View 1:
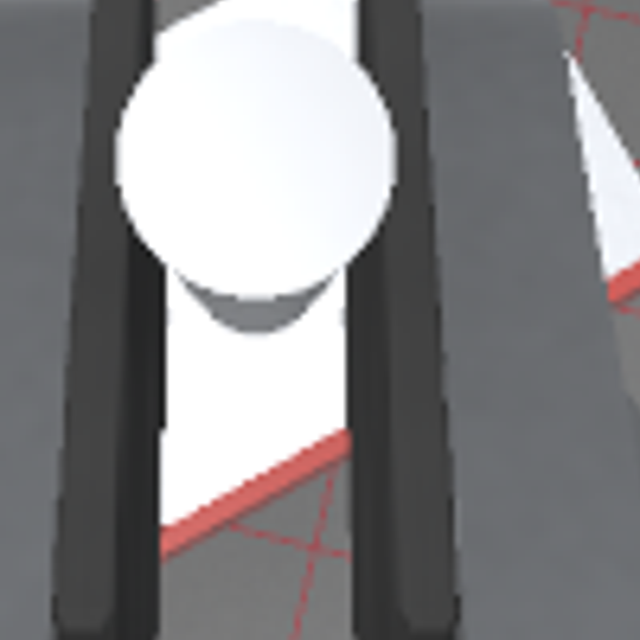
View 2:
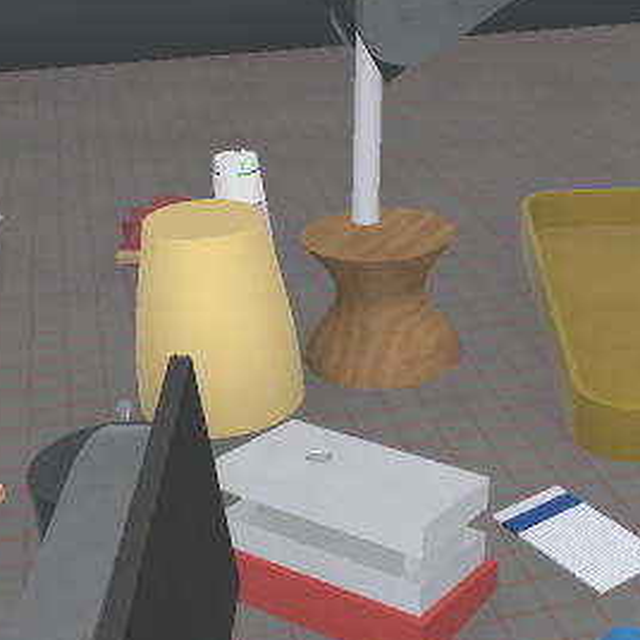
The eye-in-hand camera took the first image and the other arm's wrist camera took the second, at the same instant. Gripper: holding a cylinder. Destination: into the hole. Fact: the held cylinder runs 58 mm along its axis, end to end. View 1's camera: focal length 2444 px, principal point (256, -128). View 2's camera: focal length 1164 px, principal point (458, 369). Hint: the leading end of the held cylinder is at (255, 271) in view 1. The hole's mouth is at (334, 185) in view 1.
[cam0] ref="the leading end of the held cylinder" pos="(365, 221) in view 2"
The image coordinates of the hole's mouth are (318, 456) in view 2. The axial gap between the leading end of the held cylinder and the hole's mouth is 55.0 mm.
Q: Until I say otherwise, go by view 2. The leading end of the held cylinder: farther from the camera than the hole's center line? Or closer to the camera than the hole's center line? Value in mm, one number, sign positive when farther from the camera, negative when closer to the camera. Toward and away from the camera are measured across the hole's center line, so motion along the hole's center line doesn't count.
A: -1
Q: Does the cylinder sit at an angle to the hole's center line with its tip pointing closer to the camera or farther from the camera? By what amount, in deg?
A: 0 degrees
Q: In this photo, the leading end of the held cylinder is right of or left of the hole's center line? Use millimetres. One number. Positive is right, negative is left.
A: +9
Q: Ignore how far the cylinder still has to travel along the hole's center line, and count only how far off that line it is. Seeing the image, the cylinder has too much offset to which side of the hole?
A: The right
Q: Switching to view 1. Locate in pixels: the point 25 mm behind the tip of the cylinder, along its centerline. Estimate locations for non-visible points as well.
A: (255, 241)
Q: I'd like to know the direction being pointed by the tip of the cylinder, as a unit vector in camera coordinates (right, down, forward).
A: [0.00, 0.20, 0.98]
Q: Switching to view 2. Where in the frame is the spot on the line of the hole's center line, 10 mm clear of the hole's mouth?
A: (319, 416)
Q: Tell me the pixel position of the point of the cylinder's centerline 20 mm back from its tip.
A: (367, 125)
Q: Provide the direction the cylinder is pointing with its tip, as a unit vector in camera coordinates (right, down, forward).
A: [-0.05, 0.93, 0.35]
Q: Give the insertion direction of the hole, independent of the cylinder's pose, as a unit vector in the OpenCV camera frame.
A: [-0.05, 0.93, 0.35]
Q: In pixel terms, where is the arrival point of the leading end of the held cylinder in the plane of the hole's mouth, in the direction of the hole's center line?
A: (359, 459)
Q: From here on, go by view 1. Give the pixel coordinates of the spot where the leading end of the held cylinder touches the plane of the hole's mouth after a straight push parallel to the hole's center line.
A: (255, 304)
